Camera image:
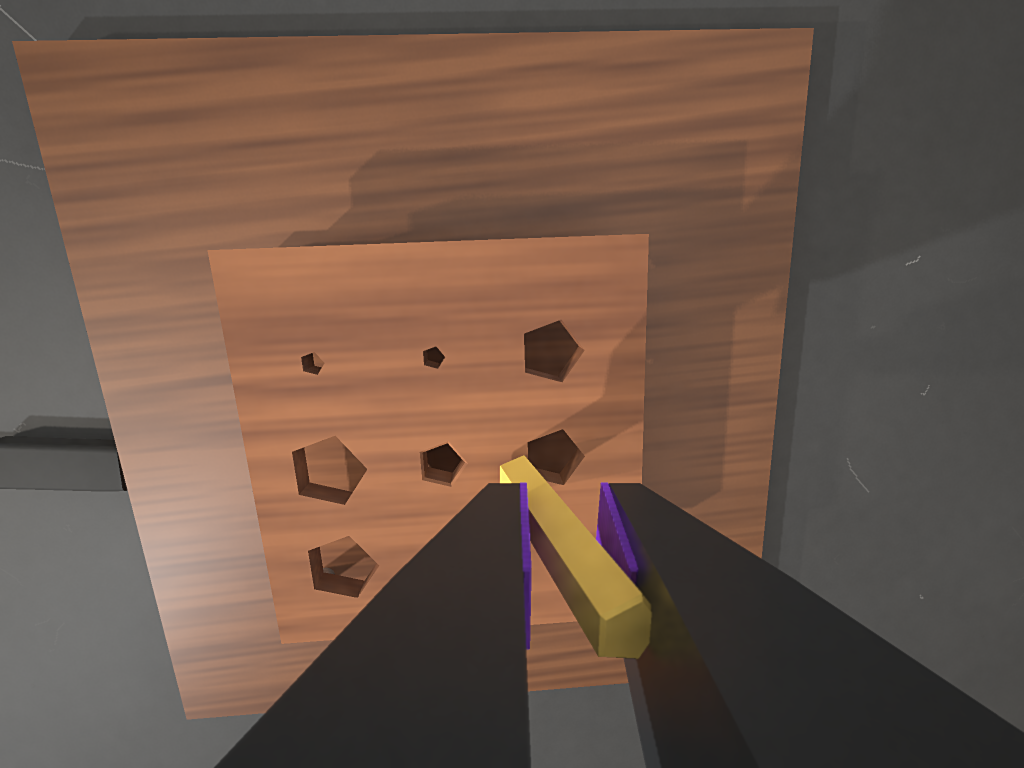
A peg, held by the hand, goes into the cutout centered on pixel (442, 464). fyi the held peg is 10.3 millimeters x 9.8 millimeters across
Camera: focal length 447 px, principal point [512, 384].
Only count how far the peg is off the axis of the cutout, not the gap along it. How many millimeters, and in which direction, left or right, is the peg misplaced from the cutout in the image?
18.3 mm, right

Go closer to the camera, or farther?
Closer.

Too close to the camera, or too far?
Too far.

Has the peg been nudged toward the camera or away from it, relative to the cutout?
Away from it

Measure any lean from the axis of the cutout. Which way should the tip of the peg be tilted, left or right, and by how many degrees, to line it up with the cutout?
Right, 13 degrees

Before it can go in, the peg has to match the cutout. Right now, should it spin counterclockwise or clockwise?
counterclockwise

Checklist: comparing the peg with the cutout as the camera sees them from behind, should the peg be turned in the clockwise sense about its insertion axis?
No
